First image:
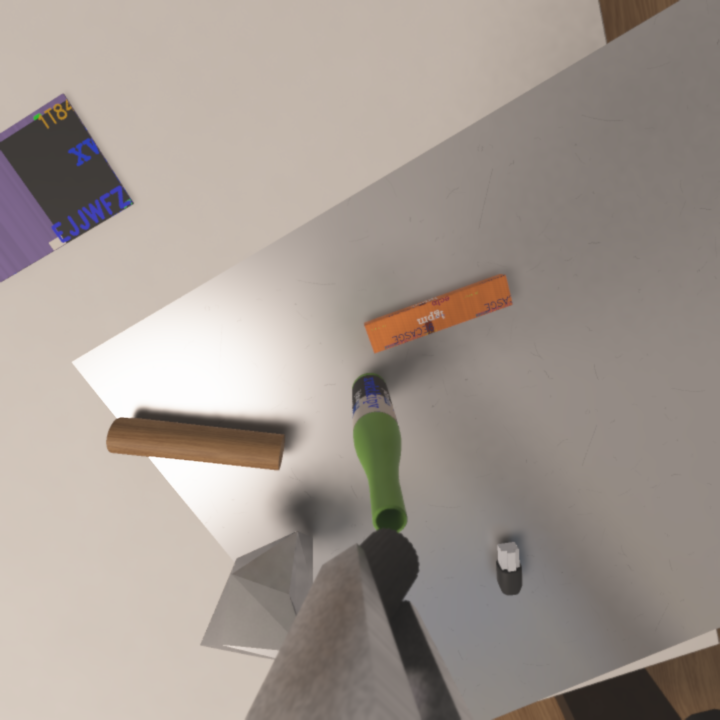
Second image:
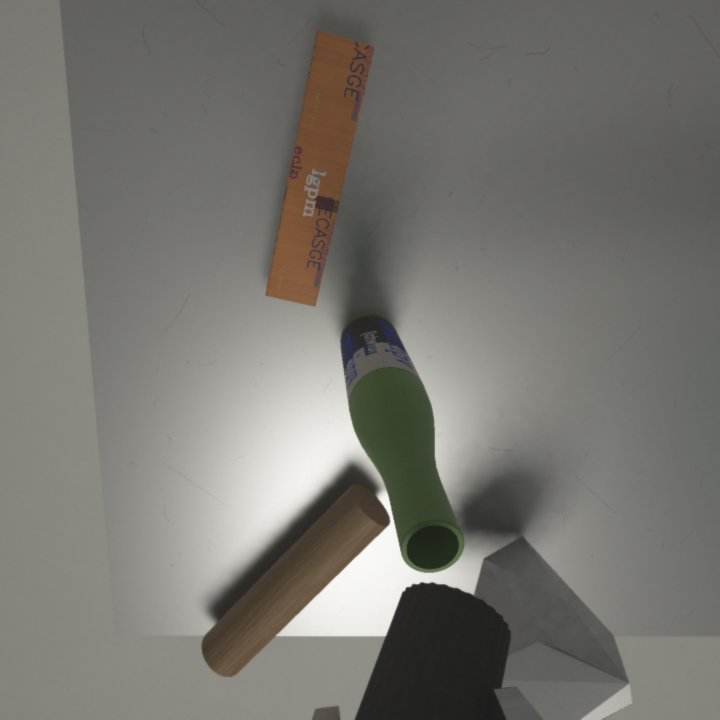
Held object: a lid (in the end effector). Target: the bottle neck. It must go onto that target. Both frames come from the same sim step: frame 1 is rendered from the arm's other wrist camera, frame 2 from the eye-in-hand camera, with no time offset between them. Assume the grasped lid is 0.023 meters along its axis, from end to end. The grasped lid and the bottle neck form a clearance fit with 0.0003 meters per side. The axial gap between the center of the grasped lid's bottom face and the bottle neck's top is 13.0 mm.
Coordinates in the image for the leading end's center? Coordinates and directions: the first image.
[391, 557]

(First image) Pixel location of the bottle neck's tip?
[390, 520]

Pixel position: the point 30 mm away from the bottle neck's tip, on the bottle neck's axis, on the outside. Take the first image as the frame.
[404, 613]

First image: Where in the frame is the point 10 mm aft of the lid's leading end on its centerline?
[374, 578]

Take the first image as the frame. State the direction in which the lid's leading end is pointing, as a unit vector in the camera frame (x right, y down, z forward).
[0.48, -0.03, 0.88]

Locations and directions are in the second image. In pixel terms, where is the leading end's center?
[453, 617]

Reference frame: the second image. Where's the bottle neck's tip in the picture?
[432, 547]

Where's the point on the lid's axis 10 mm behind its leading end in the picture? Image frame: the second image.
[433, 689]

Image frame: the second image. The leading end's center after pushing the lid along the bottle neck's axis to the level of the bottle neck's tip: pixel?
[434, 555]

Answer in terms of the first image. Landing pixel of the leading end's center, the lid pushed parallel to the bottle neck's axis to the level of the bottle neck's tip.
[386, 523]

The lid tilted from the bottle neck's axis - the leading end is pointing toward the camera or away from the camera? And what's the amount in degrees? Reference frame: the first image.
Away, 19°

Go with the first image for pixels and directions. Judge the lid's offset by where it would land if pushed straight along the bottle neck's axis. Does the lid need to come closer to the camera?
Yes.

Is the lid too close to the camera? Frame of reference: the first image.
No.

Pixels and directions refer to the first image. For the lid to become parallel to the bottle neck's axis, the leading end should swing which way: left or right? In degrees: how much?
Left, 28°

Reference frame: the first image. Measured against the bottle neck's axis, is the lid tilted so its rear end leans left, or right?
Left
